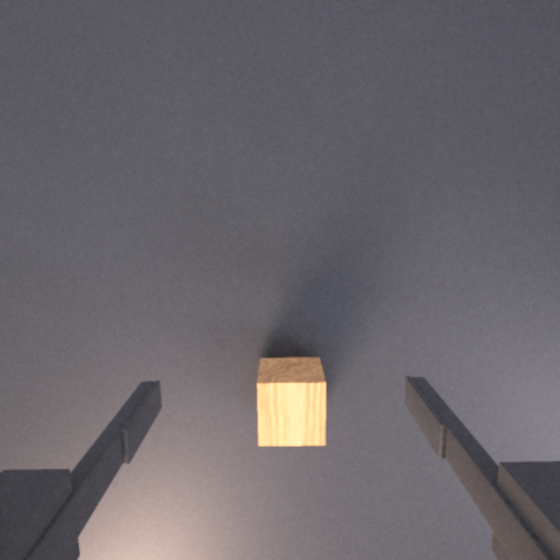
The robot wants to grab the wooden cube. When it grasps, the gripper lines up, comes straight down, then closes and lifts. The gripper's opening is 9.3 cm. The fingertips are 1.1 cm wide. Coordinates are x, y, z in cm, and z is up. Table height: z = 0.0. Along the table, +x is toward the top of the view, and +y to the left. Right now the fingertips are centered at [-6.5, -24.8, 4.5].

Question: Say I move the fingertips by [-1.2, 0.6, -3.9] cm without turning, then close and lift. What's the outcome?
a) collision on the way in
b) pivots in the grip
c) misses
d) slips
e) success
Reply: e

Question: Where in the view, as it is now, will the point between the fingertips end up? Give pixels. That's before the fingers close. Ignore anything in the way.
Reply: [269, 379]
